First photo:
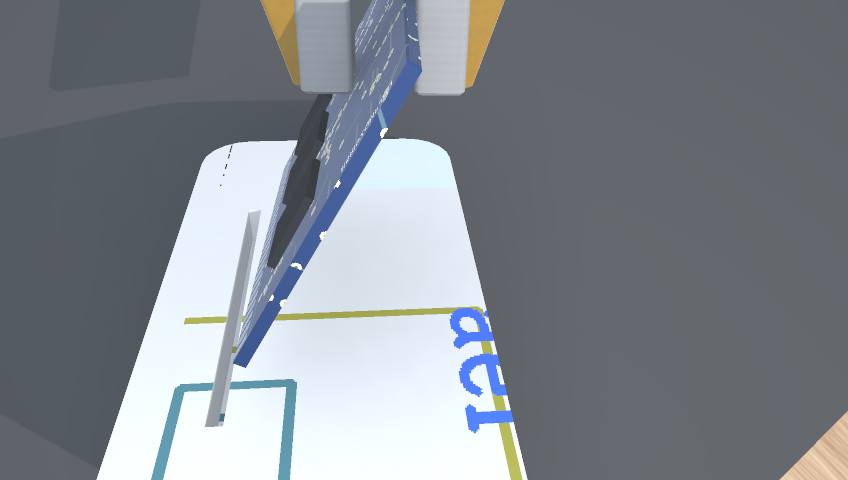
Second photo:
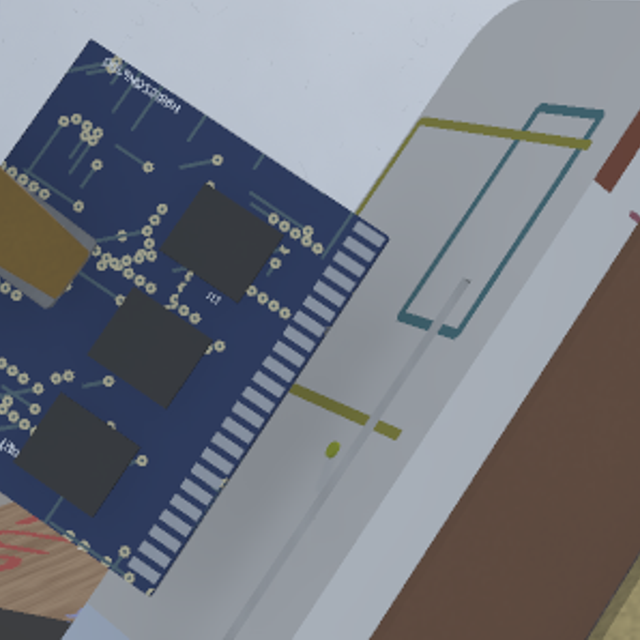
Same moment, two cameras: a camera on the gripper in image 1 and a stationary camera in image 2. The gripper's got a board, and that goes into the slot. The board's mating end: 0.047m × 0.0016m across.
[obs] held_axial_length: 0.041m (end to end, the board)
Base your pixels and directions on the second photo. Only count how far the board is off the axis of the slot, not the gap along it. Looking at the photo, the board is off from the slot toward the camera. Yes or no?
No
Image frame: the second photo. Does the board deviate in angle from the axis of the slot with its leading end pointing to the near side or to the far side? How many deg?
near side, 29 degrees
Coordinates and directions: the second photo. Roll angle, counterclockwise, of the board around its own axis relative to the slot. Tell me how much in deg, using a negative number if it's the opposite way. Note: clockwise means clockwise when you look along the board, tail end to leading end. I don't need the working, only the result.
-3
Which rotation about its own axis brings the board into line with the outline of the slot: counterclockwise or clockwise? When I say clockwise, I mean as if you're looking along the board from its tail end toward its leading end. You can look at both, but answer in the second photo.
counterclockwise
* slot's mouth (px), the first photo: (238, 298)
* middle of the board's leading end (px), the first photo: (268, 250)
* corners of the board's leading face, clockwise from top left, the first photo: (283, 170), (291, 174), (245, 366), (232, 361)
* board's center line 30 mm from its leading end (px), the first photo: (364, 74)
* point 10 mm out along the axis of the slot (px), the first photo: (229, 243)
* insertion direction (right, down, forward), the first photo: [-0.03, 0.81, 0.58]
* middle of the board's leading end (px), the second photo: (272, 414)
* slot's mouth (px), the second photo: (348, 457)
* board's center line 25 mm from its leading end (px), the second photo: (88, 288)
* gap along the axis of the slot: 0.81 cm
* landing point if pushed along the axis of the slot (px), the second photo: (325, 454)
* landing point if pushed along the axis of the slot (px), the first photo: (273, 293)
